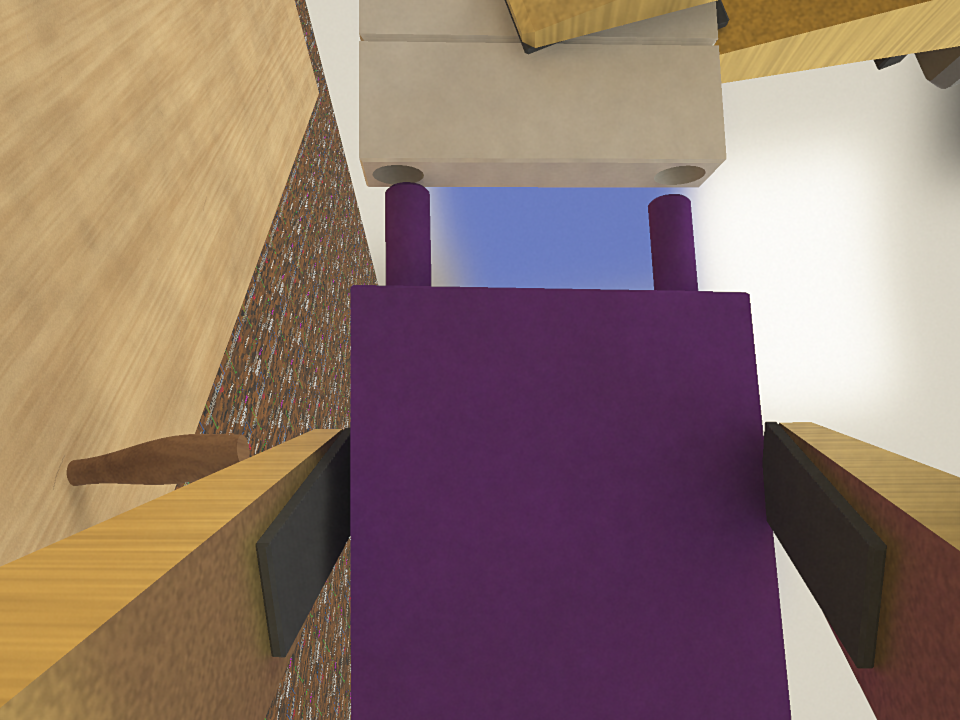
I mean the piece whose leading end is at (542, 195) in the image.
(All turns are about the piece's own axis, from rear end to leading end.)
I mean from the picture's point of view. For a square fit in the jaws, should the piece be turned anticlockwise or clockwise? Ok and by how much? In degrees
anticlockwise, 16.1°
